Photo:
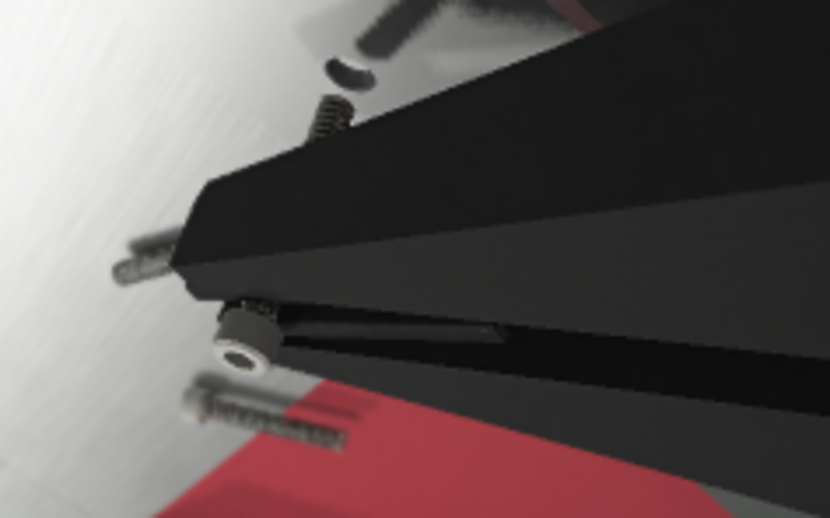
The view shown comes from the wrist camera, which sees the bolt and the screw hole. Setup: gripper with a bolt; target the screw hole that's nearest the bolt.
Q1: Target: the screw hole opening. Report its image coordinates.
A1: [350, 75]

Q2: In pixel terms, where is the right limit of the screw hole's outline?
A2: [372, 84]

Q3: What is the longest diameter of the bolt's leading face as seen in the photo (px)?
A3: 38 px

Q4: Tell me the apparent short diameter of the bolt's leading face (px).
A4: 20 px

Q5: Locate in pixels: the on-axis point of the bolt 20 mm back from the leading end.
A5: [252, 327]

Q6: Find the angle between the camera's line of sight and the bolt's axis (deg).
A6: 58.4°

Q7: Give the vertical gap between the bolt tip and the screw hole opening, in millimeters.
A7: 3.0 mm

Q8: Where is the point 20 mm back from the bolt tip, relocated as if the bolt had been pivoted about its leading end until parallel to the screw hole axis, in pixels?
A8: [252, 328]

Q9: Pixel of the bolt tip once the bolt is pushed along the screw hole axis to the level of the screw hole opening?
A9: [349, 72]

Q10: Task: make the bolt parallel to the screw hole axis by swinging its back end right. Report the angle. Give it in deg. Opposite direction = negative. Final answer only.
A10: 0.0

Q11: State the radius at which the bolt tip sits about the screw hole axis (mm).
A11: 0.3 mm
